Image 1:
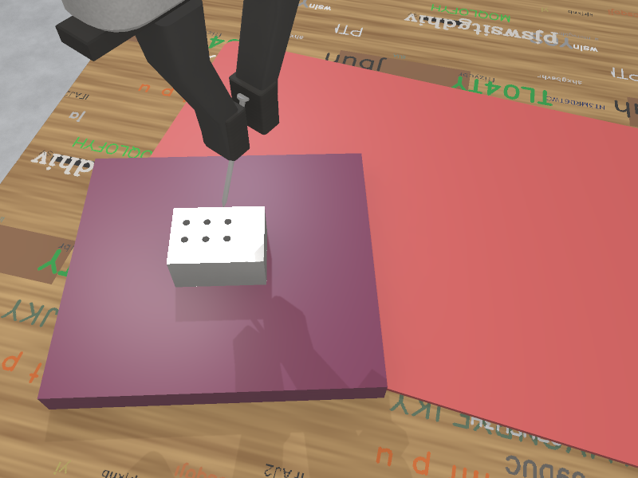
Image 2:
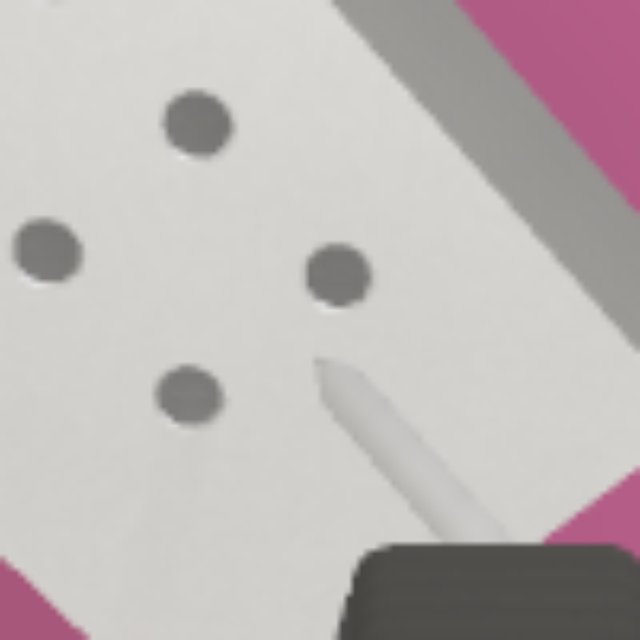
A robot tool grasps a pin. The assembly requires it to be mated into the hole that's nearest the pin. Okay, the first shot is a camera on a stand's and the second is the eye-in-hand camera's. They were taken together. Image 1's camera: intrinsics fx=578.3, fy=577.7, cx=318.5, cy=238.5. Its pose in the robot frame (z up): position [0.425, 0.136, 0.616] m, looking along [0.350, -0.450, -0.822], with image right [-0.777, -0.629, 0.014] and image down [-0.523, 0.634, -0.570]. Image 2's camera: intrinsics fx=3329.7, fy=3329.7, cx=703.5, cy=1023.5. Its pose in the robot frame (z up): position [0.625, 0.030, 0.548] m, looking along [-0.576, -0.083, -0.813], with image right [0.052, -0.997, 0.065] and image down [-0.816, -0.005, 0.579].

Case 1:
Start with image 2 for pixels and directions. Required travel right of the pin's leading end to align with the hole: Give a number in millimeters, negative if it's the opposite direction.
1

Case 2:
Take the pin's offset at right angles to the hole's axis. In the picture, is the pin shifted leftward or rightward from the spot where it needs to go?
It's shifted leftward.

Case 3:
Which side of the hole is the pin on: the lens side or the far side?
the lens side

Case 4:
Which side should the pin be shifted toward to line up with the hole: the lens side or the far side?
the far side

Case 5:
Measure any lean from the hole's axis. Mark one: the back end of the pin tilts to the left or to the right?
right

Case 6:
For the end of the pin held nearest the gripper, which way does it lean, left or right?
right
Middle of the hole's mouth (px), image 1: [228, 221]
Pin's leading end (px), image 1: [223, 207]
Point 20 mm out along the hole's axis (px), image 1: [222, 195]
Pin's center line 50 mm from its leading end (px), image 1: [240, 110]
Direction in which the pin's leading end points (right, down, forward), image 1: [-0.24, 0.76, 0.60]
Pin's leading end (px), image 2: [317, 359]
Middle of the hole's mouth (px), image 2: [337, 278]
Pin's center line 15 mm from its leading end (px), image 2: [439, 498]
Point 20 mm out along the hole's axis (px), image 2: [326, 459]
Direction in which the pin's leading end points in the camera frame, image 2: [-0.43, -0.54, 0.73]
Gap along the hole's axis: 11 mm
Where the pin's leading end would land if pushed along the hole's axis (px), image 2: [324, 265]
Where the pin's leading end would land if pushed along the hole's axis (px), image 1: [226, 221]

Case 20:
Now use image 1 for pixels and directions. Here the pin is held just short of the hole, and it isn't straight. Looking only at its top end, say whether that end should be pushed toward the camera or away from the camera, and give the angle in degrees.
Toward the camera, 14°

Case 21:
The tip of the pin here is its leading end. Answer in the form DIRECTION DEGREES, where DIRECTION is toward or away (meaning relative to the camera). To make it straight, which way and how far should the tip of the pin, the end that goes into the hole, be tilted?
away 14
